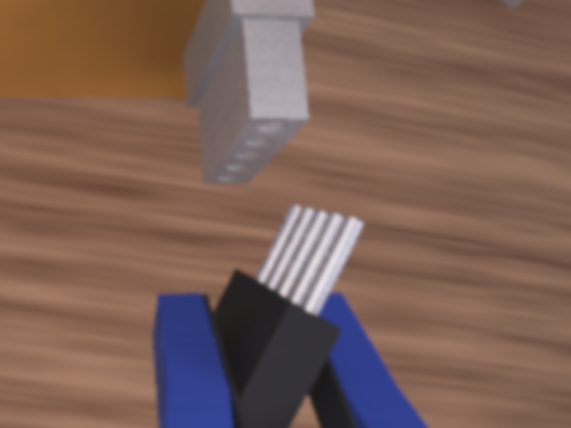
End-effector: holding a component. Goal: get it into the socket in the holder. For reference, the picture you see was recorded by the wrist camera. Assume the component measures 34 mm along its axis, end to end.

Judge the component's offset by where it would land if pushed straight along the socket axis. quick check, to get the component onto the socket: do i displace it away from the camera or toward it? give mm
away from the camera, 2.6 mm

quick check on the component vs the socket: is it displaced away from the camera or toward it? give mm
toward the camera, 2.6 mm

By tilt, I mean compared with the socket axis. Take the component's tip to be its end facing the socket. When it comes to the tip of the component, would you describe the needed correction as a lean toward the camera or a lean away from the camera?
Away

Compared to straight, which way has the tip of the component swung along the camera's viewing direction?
Toward the camera

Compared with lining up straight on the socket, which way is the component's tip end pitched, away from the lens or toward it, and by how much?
Toward the lens, 8°

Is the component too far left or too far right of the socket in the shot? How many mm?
Right, 12.0 mm

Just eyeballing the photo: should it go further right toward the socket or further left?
It should go further left.

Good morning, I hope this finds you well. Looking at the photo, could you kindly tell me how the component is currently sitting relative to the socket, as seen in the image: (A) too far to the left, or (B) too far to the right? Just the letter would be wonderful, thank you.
B

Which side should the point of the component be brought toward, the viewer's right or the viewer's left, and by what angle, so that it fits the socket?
The viewer's left, 30°

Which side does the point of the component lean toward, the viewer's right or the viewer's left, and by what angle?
The viewer's right, 30°

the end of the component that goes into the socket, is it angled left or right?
right
